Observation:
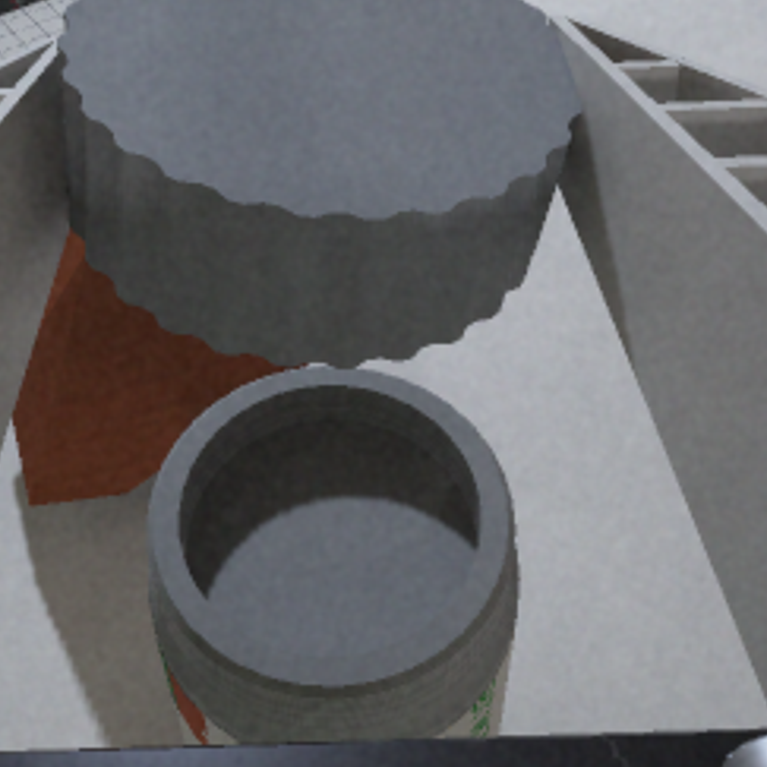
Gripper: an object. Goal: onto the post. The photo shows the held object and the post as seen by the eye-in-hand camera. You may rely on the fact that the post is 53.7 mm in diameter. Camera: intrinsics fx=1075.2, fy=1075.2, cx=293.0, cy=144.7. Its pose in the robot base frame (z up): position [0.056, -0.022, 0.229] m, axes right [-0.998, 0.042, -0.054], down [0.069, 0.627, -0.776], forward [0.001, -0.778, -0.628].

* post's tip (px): [328, 506]
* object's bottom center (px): [303, 184]
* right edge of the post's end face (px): [505, 495]
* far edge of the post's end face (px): [319, 367]
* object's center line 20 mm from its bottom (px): [321, 55]
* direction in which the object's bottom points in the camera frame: [-0.10, 0.78, 0.62]
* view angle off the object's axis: 49°
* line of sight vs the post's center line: 32°
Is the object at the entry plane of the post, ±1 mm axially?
no
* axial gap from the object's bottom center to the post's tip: 49 mm
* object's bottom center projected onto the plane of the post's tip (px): [318, 417]
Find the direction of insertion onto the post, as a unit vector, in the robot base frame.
[0.00, 0.00, -1.00]
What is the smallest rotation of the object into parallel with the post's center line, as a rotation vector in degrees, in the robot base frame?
[0, 9, 0]
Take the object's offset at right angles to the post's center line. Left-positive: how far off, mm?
1 mm
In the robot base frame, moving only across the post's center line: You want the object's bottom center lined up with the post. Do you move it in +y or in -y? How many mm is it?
+y, 16 mm
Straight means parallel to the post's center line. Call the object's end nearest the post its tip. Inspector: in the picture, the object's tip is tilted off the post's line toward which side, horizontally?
Left
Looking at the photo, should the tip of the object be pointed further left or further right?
It should be pointed further right.
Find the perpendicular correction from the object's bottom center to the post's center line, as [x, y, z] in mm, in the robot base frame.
[-0.5, 15.7, 0.0]
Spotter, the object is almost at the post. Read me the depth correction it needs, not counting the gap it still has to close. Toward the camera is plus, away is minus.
+16 mm
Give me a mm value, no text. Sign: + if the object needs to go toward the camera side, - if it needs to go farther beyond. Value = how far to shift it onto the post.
16
